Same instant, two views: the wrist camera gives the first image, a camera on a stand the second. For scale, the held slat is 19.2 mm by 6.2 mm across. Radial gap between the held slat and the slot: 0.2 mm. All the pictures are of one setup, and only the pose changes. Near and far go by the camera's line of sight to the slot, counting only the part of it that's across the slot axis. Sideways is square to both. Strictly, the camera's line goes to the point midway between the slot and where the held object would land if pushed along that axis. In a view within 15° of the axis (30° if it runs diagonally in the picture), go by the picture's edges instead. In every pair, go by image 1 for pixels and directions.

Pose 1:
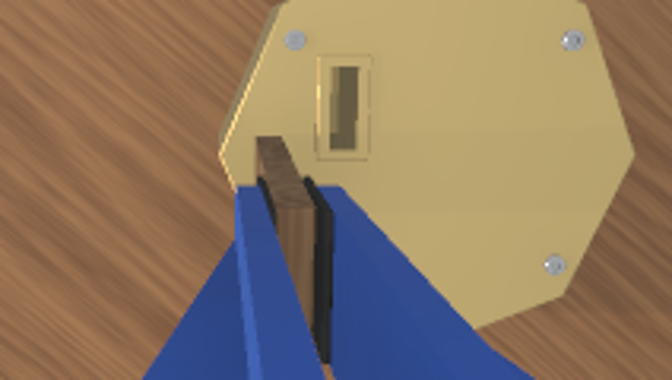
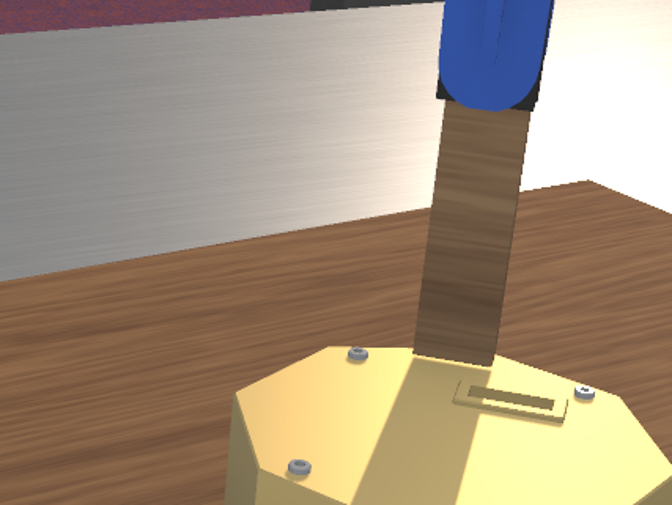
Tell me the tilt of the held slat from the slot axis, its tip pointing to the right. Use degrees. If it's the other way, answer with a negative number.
1

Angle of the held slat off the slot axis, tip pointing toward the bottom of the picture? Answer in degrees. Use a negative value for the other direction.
0

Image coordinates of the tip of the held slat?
[267, 175]

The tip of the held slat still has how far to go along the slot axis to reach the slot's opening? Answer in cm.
0.02 cm

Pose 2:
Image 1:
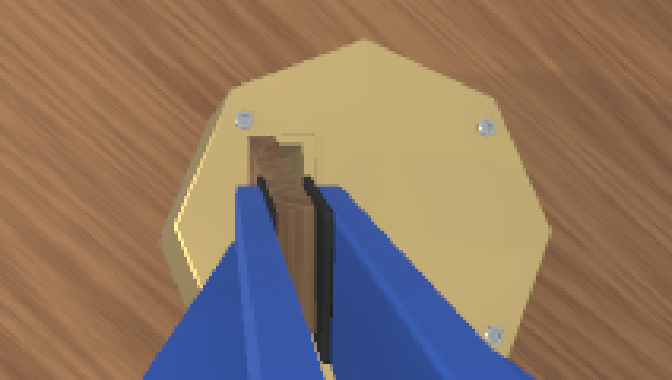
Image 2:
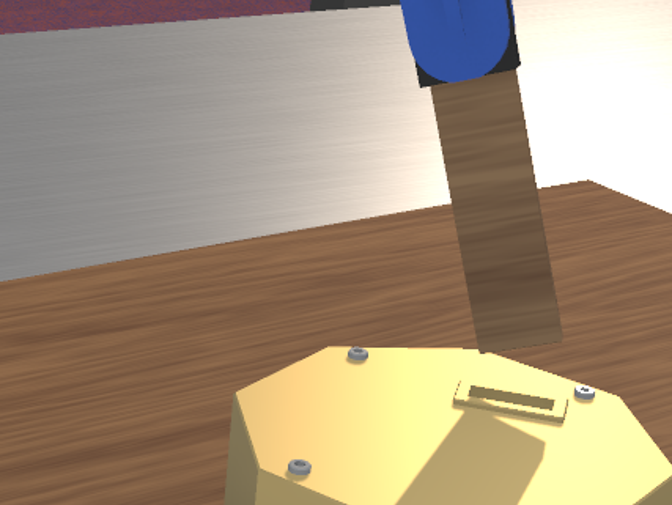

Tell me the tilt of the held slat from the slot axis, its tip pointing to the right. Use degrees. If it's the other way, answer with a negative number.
8

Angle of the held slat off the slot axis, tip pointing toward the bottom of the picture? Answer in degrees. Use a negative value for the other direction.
-19

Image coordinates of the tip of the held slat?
[261, 175]

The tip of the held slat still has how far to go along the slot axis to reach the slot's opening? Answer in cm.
0.94 cm

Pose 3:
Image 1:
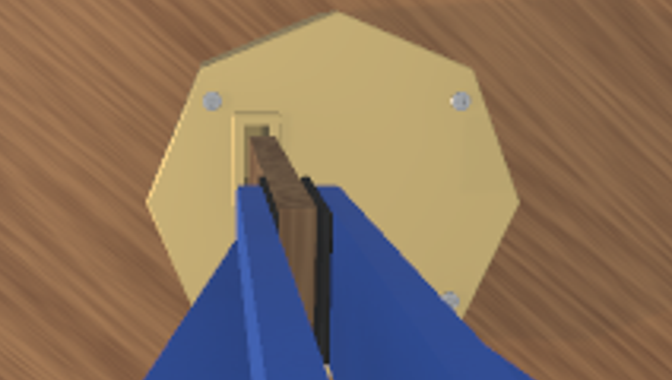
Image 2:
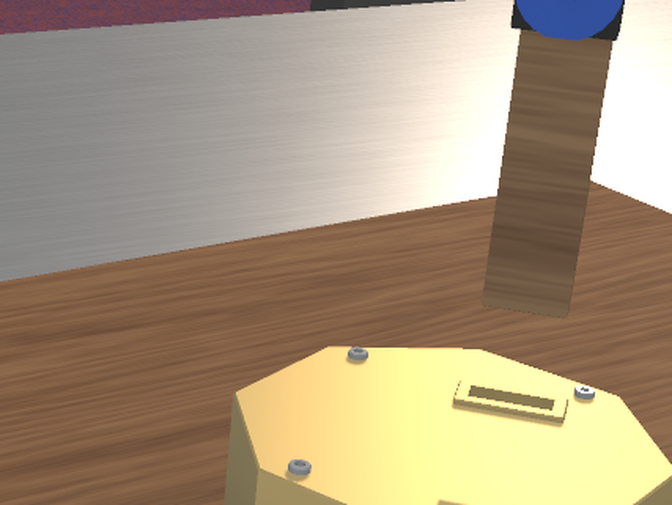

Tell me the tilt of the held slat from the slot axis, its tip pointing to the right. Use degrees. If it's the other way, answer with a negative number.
0

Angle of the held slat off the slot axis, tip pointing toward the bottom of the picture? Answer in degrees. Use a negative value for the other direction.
0

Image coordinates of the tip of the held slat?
[261, 175]

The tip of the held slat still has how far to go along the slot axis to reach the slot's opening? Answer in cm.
2.27 cm

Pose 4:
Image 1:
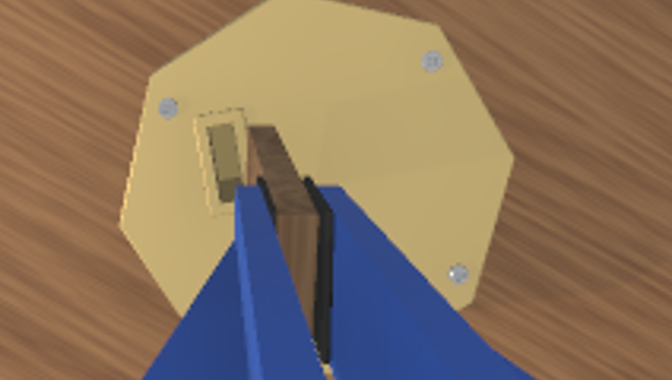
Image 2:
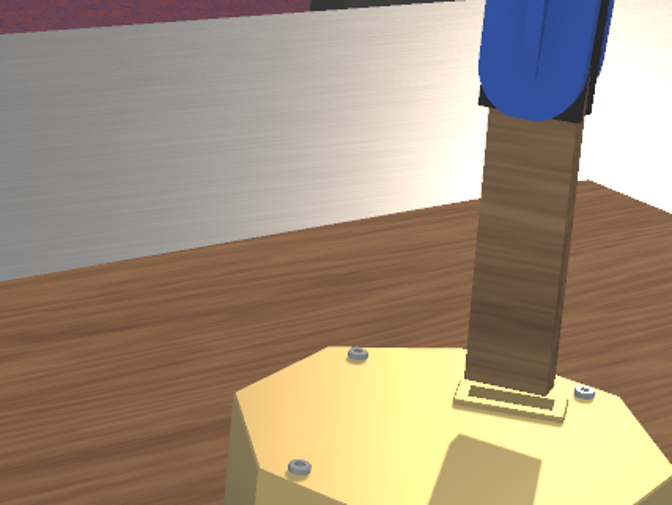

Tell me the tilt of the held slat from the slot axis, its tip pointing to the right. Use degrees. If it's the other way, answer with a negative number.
0

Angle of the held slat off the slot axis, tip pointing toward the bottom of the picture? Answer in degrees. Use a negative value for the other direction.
-2

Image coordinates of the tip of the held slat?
[259, 164]

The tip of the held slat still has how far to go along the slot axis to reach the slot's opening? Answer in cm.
0.68 cm

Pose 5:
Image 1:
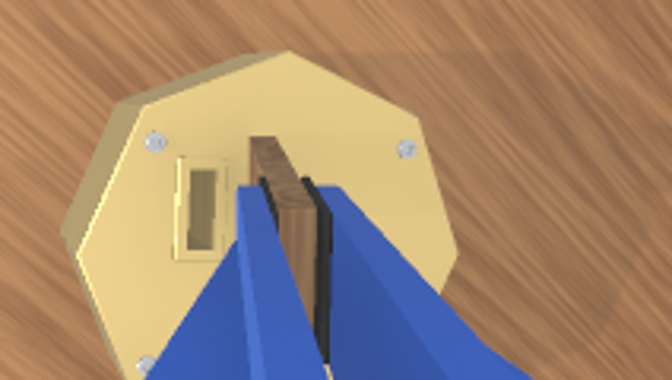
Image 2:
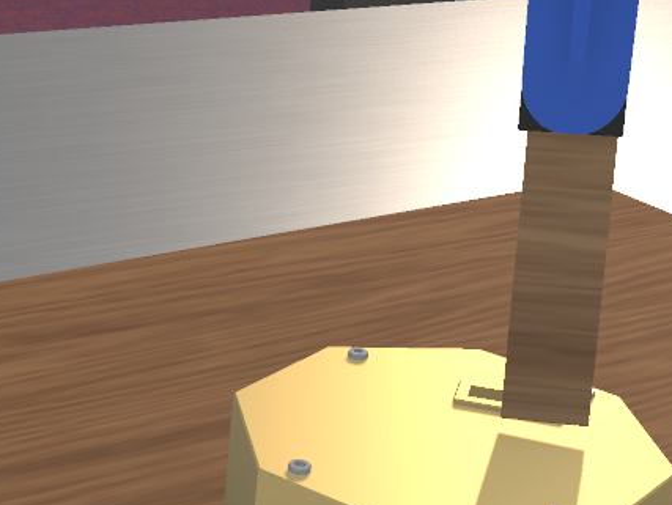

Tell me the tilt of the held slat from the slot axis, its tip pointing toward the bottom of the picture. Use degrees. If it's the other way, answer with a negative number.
-9

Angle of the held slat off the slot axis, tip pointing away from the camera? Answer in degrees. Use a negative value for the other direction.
12

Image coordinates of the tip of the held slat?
[261, 175]

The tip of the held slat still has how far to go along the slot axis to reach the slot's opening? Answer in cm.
0.22 cm
